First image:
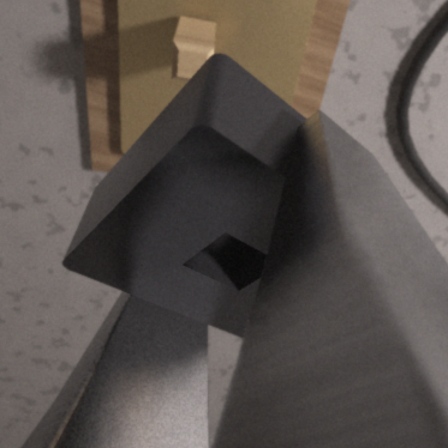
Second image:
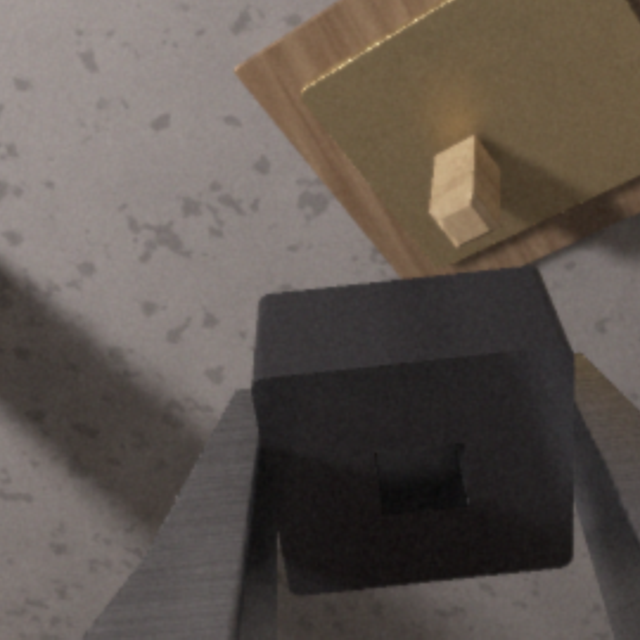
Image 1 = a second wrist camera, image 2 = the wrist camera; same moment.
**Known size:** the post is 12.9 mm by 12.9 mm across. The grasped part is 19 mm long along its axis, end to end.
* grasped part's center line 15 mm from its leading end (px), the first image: [234, 245]
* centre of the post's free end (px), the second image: [464, 224]
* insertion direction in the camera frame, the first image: [-0.12, -0.63, 0.77]
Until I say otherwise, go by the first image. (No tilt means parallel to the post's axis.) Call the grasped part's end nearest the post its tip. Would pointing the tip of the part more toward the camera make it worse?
Yes
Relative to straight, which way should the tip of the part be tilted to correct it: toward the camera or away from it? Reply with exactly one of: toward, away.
away
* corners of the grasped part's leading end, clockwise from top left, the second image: [255, 293], [540, 262], [543, 470], [292, 497]
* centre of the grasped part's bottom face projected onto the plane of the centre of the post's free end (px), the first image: [236, 73]
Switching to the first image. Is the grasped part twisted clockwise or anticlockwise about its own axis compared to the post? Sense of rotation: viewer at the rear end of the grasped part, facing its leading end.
clockwise
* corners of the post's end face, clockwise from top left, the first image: [178, 49], [207, 54], [204, 80], [177, 76]
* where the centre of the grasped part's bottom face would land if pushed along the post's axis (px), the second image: [431, 181]
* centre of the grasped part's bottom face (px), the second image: [408, 387]
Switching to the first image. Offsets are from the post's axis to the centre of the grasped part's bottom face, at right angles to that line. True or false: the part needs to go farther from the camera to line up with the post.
False
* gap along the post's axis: 67 mm
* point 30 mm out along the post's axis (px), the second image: [461, 305]
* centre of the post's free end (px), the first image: [192, 65]
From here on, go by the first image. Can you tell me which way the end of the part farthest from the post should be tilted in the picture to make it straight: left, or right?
Right
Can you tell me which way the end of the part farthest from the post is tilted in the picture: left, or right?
Left
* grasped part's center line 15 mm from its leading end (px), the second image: [418, 456]
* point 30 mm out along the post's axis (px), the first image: [184, 106]
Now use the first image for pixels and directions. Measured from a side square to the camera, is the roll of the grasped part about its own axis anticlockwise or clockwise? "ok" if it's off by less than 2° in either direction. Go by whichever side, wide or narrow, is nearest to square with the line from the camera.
clockwise
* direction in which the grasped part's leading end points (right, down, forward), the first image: [0.00, -0.75, 0.67]
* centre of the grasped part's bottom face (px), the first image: [241, 190]
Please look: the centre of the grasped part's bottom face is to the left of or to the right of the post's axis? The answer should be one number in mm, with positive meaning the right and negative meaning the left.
15
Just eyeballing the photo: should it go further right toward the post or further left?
It should go further left.
